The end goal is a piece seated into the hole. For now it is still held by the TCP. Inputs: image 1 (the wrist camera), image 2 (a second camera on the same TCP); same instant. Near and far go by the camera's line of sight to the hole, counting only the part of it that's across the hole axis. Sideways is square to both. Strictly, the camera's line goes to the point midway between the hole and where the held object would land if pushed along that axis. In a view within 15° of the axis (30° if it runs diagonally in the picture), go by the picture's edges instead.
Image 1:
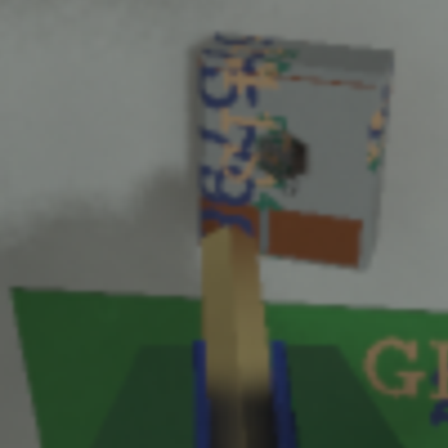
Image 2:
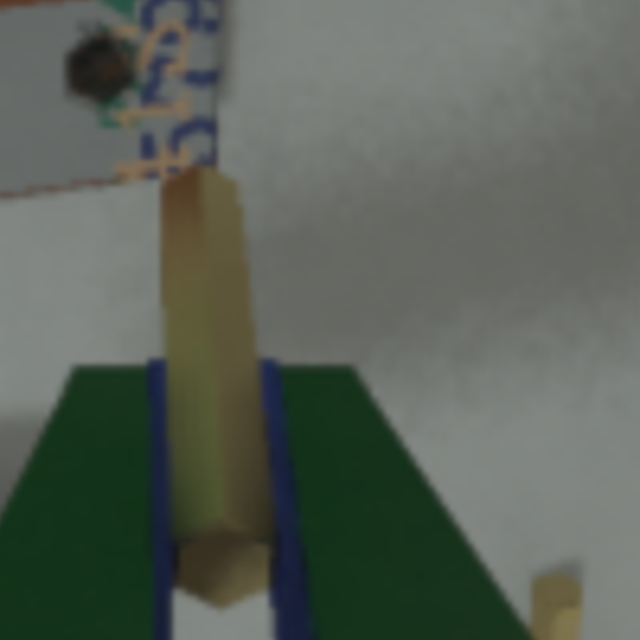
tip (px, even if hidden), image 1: (228, 250)
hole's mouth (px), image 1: (280, 159)
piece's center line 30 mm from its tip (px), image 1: (238, 411)
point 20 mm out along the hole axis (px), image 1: (244, 229)
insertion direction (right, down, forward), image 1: [0.28, -0.49, 0.83]
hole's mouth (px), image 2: (105, 71)
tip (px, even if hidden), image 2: (198, 200)
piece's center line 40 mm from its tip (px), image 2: (220, 523)
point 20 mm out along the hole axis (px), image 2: (172, 174)
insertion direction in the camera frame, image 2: [-0.28, -0.51, 0.81]
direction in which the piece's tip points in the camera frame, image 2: [0.00, -0.52, 0.86]
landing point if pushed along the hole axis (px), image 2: (112, 67)
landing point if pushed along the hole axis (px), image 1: (275, 160)

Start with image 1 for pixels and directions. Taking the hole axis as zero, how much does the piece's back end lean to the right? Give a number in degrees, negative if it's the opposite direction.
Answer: +15

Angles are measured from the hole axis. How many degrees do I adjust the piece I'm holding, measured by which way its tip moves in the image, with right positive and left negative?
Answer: 15°
